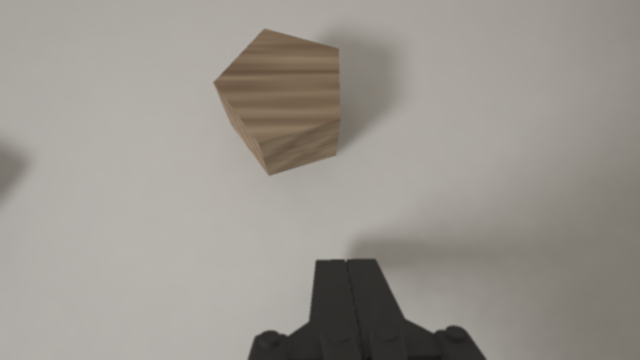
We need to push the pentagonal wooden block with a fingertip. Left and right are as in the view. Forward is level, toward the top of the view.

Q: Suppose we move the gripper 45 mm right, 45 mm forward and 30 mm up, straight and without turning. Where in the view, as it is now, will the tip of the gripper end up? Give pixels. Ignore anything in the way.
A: (502, 106)

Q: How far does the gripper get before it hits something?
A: All the way
